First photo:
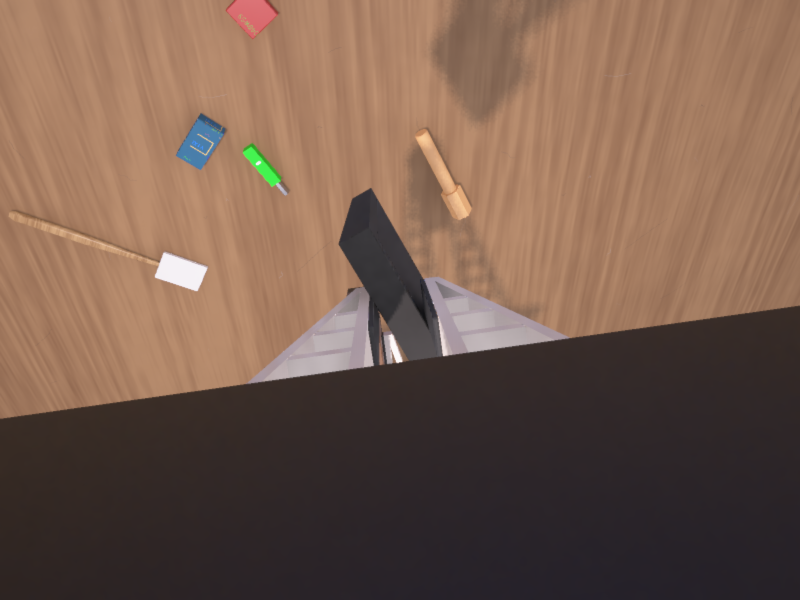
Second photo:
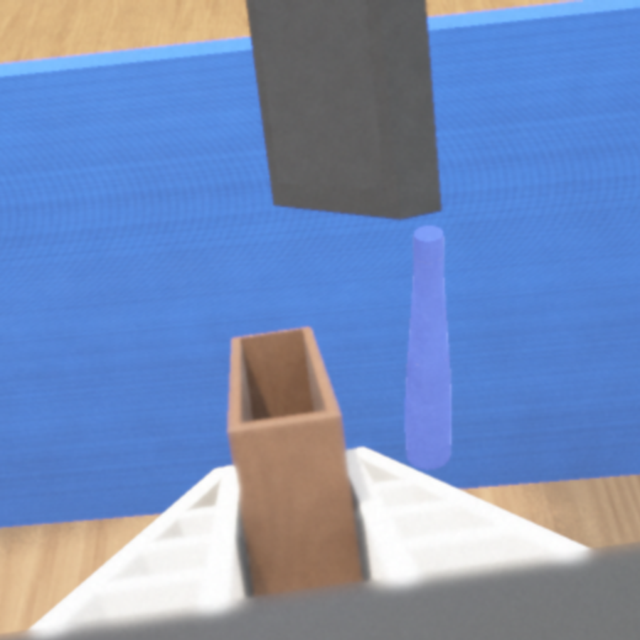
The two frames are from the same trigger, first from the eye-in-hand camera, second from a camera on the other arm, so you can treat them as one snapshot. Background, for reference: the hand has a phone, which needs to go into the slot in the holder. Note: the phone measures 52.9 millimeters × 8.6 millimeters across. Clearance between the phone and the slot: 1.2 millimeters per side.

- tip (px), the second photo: (348, 208)
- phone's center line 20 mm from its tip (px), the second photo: (337, 99)

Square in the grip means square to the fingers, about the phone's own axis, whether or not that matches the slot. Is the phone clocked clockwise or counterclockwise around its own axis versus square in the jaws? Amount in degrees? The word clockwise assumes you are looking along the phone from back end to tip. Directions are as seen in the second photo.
22° counterclockwise
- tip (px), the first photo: (394, 250)
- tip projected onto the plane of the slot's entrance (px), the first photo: (393, 244)

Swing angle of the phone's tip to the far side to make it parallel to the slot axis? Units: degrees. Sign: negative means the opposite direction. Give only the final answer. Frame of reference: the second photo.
-2

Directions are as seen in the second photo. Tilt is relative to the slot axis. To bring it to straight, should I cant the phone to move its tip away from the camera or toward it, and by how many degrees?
Tip toward the camera, 2°
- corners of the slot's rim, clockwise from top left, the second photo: (240, 338), (302, 329), (327, 411), (239, 423)
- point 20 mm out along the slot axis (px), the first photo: (367, 386)
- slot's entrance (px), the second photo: (276, 368)

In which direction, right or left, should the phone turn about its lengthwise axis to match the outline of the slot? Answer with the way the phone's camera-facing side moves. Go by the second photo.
left
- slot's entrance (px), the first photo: (368, 369)

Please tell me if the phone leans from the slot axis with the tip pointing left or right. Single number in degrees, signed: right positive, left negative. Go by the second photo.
0

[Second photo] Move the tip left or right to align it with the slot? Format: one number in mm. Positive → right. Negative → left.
-15.6

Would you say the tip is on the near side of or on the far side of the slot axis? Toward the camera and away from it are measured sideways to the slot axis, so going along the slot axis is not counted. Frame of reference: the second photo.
far side

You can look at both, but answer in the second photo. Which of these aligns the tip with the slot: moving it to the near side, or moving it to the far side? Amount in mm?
56.3 mm to the near side
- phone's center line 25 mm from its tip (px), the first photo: (397, 263)
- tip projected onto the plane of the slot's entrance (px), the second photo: (358, 294)

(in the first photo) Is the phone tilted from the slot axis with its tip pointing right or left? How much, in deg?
0°
